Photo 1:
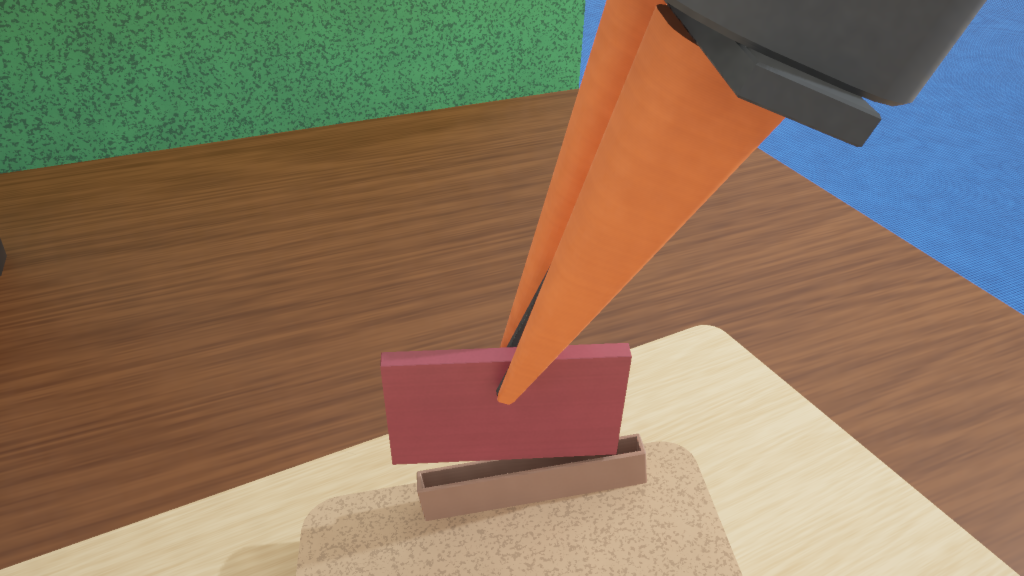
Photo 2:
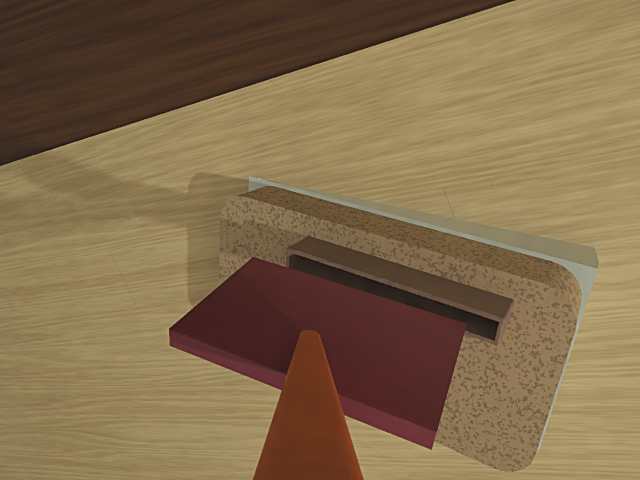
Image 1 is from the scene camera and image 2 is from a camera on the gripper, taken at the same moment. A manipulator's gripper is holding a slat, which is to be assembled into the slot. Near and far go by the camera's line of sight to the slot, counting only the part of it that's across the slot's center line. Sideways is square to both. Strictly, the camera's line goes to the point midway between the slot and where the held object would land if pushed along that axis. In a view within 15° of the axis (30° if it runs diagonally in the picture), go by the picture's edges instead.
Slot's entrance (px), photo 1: (530, 461)
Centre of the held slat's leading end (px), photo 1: (504, 452)
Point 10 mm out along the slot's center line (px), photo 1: (526, 439)
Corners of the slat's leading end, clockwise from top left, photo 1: (393, 450), (613, 440), (616, 454), (392, 465)
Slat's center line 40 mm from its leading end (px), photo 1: (506, 360)
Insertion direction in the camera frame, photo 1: [0.12, 0.80, 0.58]
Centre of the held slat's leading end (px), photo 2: (351, 295)
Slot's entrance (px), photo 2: (382, 292)
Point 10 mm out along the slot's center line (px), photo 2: (368, 305)
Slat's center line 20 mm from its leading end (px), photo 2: (326, 331)
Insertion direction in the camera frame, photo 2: [0.50, -0.27, 0.83]
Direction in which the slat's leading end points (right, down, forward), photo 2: [0.39, -0.38, 0.84]
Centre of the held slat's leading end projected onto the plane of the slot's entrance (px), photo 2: (361, 287)
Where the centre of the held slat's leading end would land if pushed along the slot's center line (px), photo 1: (507, 467)

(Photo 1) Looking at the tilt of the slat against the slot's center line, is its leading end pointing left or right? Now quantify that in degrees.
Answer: Left, 7°

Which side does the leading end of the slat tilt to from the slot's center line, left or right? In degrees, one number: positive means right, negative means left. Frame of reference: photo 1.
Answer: -7

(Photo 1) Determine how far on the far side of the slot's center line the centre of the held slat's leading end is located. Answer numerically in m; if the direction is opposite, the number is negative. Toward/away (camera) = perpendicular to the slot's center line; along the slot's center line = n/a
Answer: -0.0006

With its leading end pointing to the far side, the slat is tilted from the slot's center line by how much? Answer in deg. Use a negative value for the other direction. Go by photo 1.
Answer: 5

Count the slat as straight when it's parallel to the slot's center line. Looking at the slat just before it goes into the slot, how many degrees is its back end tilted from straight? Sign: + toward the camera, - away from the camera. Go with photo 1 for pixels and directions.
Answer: +5°

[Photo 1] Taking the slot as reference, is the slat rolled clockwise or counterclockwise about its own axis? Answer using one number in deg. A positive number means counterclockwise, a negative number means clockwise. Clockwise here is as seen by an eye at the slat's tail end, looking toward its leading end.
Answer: -3

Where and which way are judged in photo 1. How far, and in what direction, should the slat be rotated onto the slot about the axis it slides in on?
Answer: 3 degrees counterclockwise
